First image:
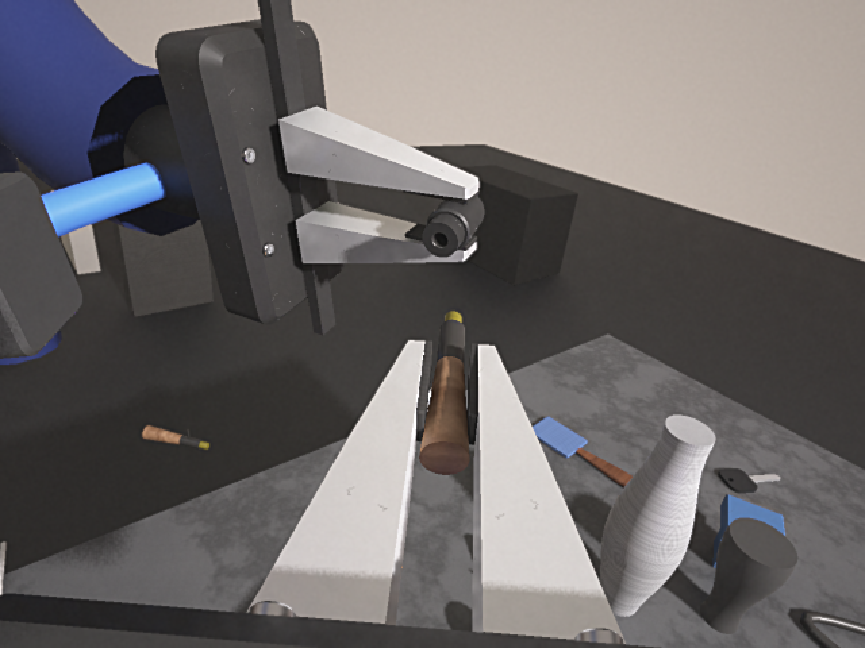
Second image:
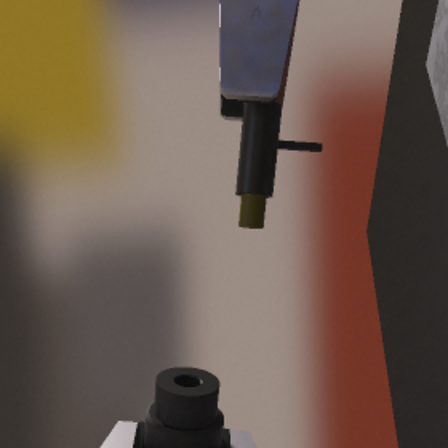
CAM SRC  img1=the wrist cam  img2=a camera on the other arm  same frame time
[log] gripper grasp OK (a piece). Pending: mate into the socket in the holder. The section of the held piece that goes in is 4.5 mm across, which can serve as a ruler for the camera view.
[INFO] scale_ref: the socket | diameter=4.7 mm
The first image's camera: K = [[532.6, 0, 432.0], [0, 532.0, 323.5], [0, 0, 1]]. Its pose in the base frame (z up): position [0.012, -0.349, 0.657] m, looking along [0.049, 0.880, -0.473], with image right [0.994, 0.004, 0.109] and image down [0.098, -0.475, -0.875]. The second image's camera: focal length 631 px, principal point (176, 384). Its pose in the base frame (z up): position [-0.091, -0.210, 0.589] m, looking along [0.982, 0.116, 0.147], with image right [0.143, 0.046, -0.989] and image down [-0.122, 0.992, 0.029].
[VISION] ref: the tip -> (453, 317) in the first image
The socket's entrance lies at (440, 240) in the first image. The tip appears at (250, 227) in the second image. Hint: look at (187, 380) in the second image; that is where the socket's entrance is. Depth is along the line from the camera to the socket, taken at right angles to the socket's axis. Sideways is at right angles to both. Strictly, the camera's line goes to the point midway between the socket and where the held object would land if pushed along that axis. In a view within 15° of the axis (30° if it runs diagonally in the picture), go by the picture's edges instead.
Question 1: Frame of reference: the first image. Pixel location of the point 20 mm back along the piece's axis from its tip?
(450, 366)

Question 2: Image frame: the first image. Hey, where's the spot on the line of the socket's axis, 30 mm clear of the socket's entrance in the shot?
(401, 290)

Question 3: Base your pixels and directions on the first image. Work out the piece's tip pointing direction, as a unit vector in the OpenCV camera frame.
[0.07, -0.58, 0.81]

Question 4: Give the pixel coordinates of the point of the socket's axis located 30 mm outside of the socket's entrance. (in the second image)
(202, 209)

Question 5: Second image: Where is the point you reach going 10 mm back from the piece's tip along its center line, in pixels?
(256, 168)

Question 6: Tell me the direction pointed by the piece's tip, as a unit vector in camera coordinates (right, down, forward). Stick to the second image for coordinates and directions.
[-0.08, 0.98, 0.18]

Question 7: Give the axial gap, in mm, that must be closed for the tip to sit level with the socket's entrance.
25.0 mm

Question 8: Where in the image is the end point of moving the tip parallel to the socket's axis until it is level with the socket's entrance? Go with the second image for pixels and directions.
(235, 356)

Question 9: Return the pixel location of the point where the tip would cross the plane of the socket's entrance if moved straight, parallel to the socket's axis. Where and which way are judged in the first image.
(479, 273)

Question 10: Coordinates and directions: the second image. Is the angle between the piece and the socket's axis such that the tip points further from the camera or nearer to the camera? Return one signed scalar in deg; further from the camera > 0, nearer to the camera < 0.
-16

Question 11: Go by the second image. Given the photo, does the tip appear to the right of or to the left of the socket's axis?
right

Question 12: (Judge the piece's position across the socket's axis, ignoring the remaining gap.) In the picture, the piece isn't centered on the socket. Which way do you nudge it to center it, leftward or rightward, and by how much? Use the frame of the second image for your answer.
Leftward, 8.3 mm

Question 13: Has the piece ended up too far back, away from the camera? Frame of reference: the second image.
Yes

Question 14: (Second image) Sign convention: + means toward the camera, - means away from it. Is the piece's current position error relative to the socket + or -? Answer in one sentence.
The error is -.

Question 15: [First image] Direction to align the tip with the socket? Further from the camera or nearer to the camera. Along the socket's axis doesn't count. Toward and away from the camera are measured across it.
nearer
